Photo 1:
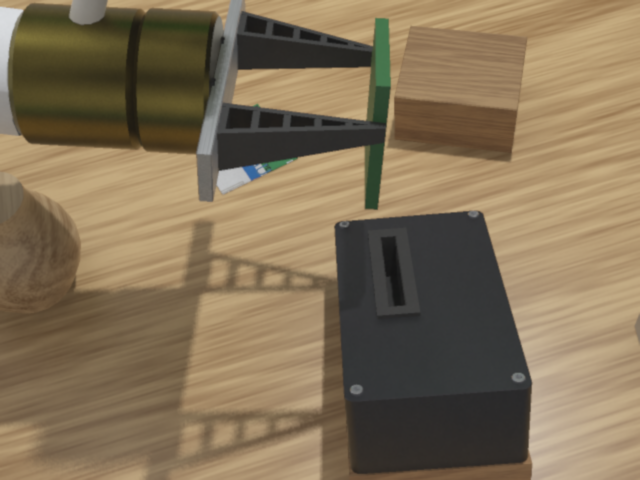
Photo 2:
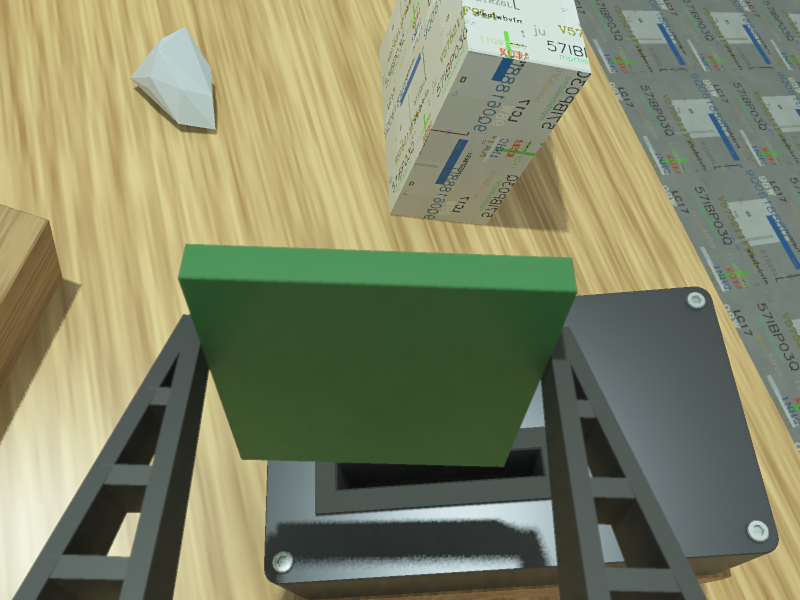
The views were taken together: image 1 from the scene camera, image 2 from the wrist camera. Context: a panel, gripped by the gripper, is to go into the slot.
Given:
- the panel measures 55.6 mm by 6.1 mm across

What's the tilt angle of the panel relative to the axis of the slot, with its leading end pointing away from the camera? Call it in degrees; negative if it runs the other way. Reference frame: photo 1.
7

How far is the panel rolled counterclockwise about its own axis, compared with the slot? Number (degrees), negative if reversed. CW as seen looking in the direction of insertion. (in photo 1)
-3

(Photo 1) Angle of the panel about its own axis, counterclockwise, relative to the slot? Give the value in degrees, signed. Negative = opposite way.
-3

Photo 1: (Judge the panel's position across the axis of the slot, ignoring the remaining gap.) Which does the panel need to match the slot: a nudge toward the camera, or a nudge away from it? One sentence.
It needs a nudge toward the camera.

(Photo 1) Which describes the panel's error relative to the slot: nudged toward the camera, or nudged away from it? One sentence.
It's nudged away from the camera.

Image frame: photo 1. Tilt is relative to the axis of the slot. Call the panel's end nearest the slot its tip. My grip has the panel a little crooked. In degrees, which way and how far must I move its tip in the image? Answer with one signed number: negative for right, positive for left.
-7°

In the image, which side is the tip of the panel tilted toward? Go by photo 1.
Left
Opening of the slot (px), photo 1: (392, 268)
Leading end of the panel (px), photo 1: (371, 171)
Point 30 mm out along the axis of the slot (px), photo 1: (389, 217)
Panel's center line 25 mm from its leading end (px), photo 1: (375, 127)
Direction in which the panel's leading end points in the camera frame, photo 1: [-0.04, 0.75, 0.66]
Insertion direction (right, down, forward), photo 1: [0.09, 0.82, 0.57]
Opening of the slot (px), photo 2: (438, 468)
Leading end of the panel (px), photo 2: (373, 450)
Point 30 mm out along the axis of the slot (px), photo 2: (435, 437)
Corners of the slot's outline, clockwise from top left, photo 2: (336, 462), (540, 448), (544, 474), (337, 489)
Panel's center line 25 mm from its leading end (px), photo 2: (375, 396)
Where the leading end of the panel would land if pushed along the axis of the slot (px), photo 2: (392, 497)
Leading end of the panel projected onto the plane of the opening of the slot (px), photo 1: (376, 254)

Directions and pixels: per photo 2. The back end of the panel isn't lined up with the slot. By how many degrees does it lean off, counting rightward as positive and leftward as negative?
+7°

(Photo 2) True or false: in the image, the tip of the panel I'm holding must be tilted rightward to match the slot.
True

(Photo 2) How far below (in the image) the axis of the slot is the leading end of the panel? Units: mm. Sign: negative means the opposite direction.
7.7

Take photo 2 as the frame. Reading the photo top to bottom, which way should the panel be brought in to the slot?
Toward the top

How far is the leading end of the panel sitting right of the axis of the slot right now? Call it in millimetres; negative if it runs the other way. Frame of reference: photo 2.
-12.9

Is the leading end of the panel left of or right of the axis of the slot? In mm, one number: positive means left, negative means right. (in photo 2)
12.9
